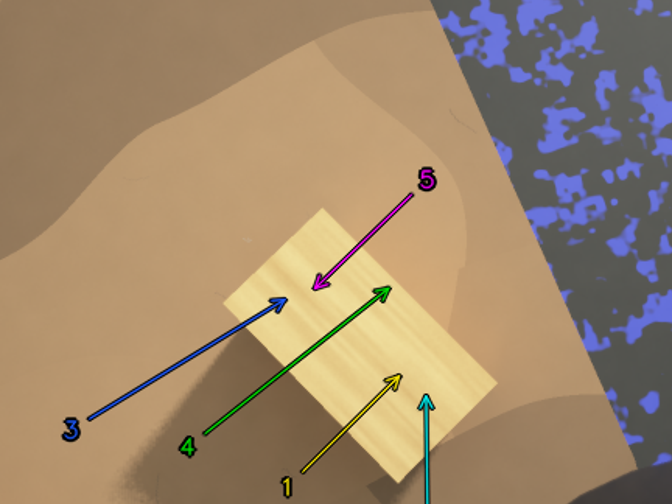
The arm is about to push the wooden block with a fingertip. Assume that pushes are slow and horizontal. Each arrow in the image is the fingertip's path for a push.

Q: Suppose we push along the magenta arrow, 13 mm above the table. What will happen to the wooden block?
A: It slides, and turns counterclockwise by about 30° (seen from above).
